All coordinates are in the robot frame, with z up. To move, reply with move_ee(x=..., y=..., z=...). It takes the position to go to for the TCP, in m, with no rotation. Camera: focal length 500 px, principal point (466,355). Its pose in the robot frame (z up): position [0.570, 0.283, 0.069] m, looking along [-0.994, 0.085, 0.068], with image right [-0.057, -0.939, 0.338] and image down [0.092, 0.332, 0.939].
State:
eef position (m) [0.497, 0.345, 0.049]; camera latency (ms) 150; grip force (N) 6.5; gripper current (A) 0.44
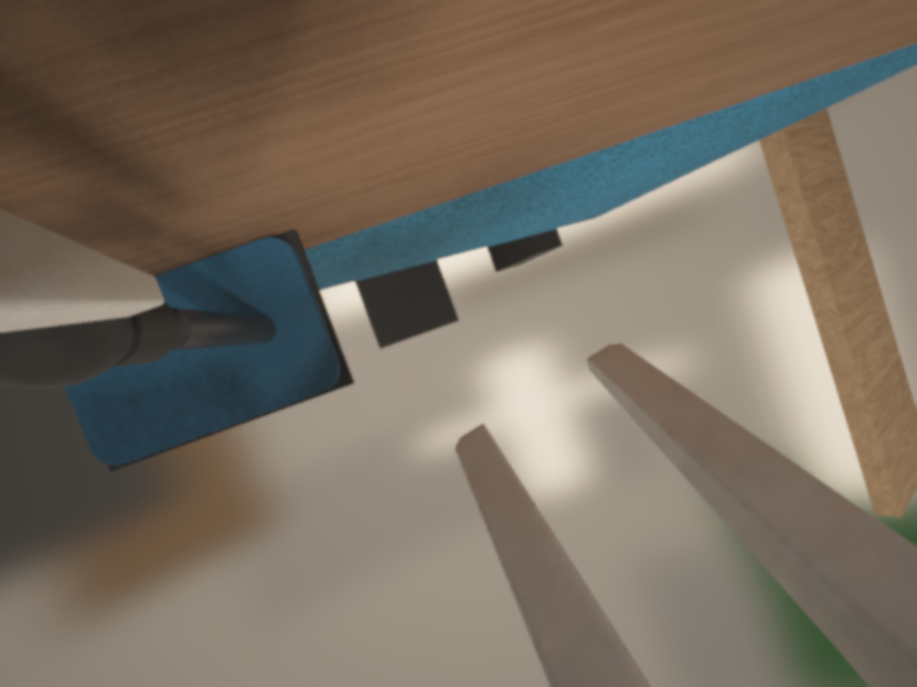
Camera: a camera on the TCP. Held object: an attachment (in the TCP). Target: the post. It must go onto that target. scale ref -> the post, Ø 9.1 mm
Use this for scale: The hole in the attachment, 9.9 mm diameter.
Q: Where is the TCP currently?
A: [0.497, 0.345, 0.049]
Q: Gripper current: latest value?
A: 0.44 A
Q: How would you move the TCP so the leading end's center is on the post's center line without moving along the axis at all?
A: move_ee(x=0.497, y=0.345, z=0.049)
